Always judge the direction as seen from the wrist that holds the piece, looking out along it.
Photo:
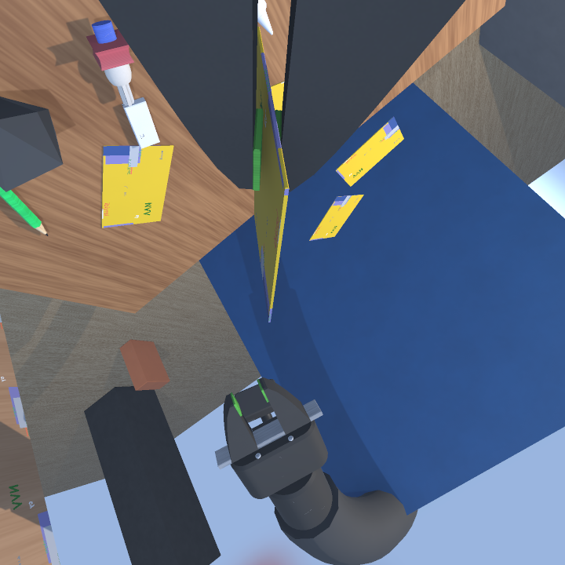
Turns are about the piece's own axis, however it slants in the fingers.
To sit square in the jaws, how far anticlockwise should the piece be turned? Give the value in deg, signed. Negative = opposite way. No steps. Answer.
-9
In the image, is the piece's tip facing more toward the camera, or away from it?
away
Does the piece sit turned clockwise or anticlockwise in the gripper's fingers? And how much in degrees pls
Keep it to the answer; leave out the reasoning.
anticlockwise, 9 deg
